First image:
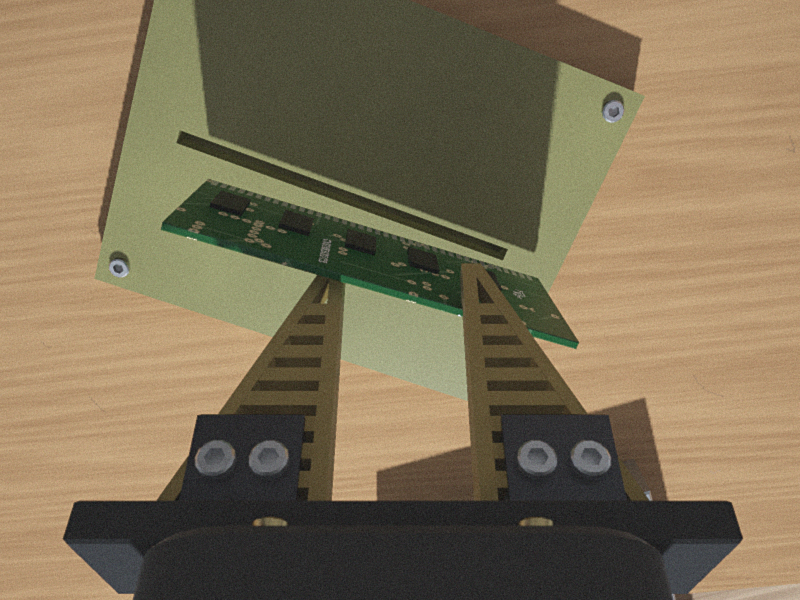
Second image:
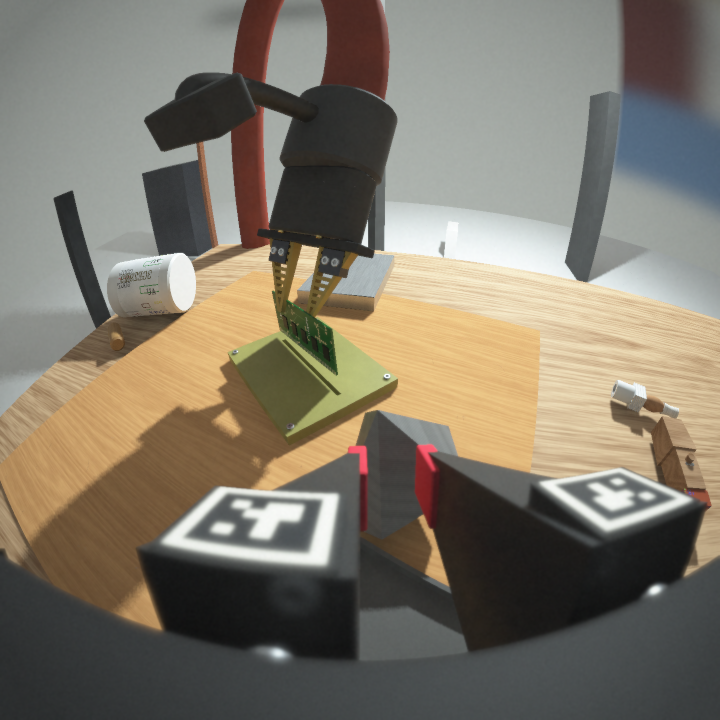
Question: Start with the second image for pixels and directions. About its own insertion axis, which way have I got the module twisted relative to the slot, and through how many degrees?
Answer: Counterclockwise, through 2 degrees.
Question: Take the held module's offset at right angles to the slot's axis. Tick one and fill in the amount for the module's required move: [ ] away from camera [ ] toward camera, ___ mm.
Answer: Toward camera, 10 mm
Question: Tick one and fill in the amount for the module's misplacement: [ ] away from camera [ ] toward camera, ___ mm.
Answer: Away from camera, 10 mm
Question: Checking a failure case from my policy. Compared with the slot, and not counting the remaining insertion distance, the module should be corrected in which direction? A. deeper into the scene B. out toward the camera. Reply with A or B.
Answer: B
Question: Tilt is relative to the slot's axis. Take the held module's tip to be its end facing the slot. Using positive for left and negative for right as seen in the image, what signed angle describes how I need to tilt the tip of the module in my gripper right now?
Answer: 2°
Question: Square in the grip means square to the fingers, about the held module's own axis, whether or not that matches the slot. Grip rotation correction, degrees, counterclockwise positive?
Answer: +18°
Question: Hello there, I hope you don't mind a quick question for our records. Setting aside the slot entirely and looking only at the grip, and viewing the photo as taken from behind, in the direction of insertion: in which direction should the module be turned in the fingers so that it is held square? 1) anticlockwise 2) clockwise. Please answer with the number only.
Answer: 1
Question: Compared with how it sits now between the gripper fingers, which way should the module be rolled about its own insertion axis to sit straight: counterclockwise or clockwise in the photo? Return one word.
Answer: counterclockwise
